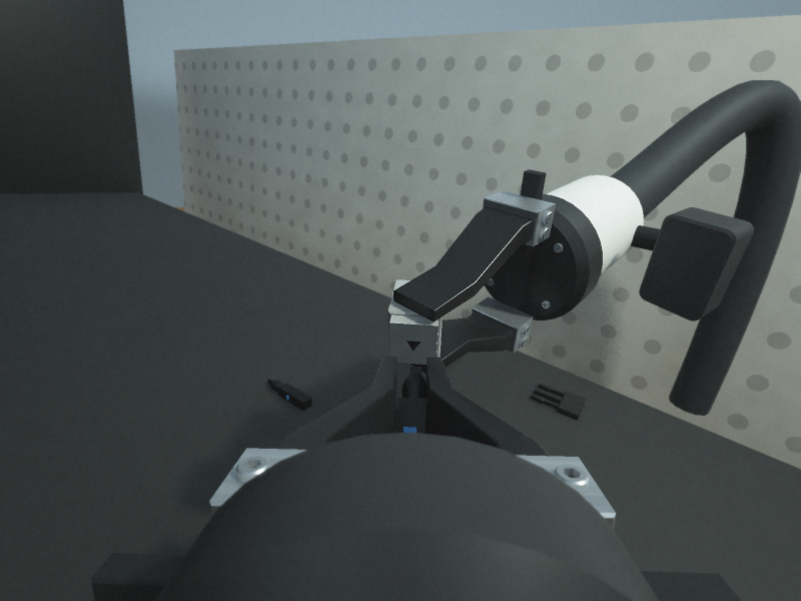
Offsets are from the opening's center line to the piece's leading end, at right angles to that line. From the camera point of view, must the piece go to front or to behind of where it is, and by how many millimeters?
To front, 1.7 mm
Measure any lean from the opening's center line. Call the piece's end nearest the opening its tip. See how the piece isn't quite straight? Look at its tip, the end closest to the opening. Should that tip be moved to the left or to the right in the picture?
Right
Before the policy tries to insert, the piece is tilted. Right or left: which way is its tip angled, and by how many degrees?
Left, 2 degrees
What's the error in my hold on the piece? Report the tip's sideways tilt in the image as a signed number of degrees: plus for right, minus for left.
-2°
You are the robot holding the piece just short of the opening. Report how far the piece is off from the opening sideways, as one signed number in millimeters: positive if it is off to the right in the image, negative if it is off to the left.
+2.4 mm
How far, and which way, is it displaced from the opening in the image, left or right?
2.4 mm right
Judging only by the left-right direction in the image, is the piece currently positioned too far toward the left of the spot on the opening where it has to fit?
No
